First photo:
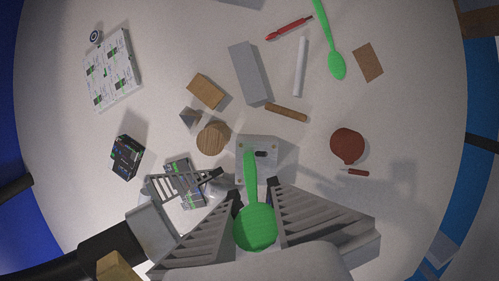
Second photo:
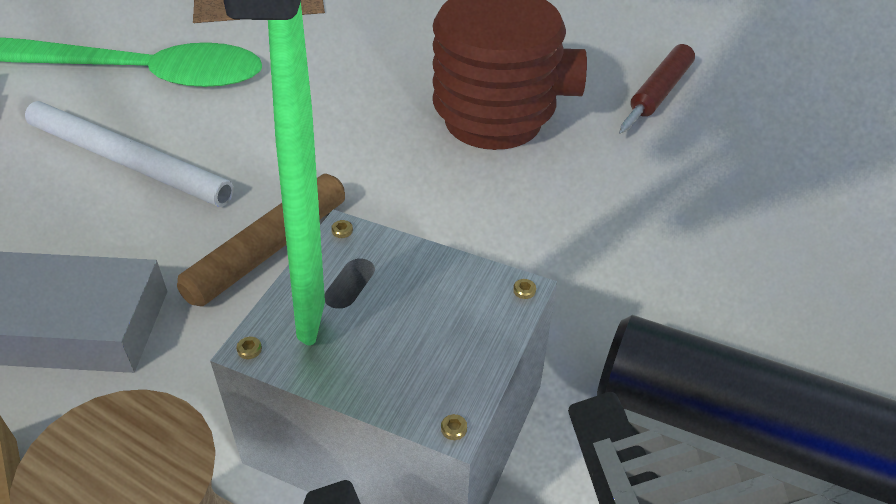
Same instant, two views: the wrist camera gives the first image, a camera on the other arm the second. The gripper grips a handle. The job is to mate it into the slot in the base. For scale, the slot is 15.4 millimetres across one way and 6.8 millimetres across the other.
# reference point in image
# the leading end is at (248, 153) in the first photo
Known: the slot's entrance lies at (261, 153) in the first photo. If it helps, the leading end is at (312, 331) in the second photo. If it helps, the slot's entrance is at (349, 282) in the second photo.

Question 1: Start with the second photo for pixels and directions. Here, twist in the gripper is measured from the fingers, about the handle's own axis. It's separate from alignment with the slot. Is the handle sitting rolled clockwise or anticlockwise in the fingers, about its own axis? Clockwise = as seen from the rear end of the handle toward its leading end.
clockwise
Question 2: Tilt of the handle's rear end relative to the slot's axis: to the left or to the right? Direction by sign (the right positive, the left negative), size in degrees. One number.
3
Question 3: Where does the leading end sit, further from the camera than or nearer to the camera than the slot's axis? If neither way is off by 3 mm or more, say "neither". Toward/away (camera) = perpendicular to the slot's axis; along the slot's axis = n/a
nearer
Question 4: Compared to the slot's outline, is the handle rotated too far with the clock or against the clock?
against
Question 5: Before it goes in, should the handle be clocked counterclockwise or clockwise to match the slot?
clockwise
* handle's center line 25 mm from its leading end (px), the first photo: (249, 161)
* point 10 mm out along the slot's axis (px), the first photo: (261, 156)
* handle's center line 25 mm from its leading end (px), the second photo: (304, 241)
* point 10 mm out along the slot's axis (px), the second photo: (346, 249)
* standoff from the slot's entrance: 0.3 mm
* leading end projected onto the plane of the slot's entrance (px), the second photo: (312, 331)
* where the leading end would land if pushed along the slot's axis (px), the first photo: (248, 153)
